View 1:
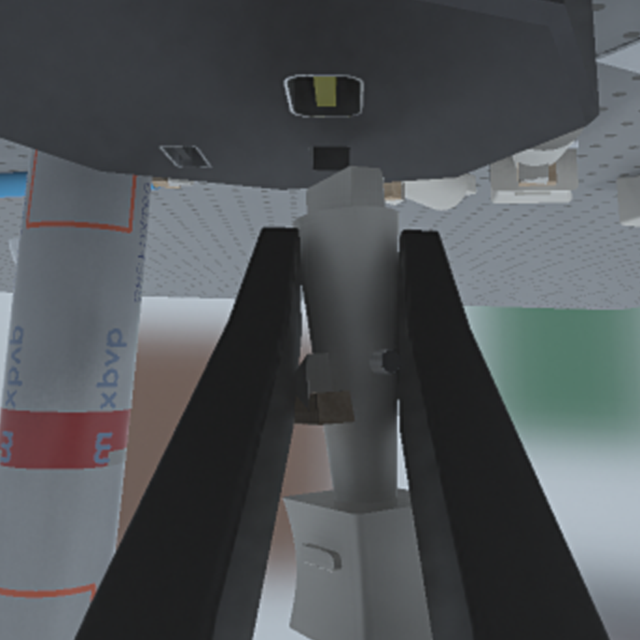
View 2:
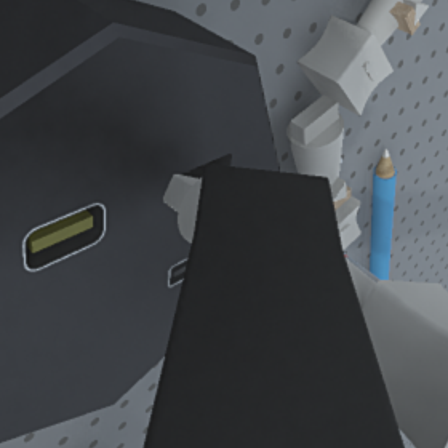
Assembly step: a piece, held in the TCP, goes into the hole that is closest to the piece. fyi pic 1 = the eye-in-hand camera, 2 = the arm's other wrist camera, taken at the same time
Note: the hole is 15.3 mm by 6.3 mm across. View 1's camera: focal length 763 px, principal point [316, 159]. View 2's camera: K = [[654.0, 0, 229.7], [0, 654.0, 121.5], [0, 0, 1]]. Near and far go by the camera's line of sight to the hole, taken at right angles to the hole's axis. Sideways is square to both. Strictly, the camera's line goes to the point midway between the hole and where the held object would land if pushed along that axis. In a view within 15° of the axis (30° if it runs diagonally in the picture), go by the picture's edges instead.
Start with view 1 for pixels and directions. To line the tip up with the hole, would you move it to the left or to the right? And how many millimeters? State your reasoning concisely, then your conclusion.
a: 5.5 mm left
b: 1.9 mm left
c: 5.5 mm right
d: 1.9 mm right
Tip at [342, 179], hole at [330, 159]
Gap along the axis ≈ 4.6 mm
Pushed straight in, it lands at [342, 149]
Its miss has a component of 12.1 px to the right
Scale that way ≈ 6.45 px/mm
Offset = 12.1 / 6.45 = 1.9 mm
Answer: b
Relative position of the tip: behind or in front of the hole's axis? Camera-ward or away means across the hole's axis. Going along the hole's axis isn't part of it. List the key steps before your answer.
View 1: tip at [342, 179], hole at [330, 159]
View 2: tip at [194, 191], hole at [202, 177]
Let g be the gap along the axis, d the offset away from view 1's camera, and s the offset to the right in view 1
s ≈ 1.9 mm
In view 1 it looks 3.0 mm out along the axis: 0.97 g + 0.25 d = 3.0
In view 2 it looks 2.9 mm across the axis (down is positive): -0.71 d - 0.7 s = 2.9
Solving: g = 4.6 mm, d = -6.0 mm
Answer: In front
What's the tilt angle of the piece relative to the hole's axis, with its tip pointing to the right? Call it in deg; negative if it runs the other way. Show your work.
Tip at [342, 179]
50 mm back along its center line: [369, 546]
If it were straight, that would be at [335, 544]
The difference has a component of 33.7 px to the right
At about 7.55 px/mm, that's 33.7 / 7.55 = 4.5 mm
Its tail end leans asin(4.5 / 50) = 5° that way, so its tip points to the left
Answer: -5
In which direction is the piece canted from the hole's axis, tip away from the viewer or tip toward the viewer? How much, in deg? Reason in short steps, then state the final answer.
If it were straight, the piece would be seen about 77° from end-on
It's seen about 75° from end-on
Its tail end leans 77 - 75 = 2° toward the viewer, so its tip points away from the viewer
Answer: 2° away
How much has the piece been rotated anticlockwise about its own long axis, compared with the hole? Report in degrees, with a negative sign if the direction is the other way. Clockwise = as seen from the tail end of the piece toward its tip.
-30
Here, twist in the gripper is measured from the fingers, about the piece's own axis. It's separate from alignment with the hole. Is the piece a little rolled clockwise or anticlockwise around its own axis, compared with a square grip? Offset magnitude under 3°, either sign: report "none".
Clockwise
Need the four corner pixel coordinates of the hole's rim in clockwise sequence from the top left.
[308, 146], [350, 146], [350, 170], [312, 170]
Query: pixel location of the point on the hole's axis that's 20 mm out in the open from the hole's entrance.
[327, 286]
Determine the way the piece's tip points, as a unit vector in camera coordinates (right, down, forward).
[-0.06, -0.96, 0.28]
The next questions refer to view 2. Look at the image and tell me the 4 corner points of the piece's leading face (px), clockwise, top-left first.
[174, 173], [224, 184], [212, 208], [162, 199]
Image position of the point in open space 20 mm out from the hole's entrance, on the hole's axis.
[274, 233]
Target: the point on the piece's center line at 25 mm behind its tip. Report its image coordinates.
[291, 260]
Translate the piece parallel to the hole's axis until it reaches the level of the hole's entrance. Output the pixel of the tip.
[178, 179]
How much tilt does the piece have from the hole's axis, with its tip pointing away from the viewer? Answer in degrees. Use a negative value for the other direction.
+5
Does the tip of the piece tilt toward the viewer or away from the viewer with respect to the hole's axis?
Away
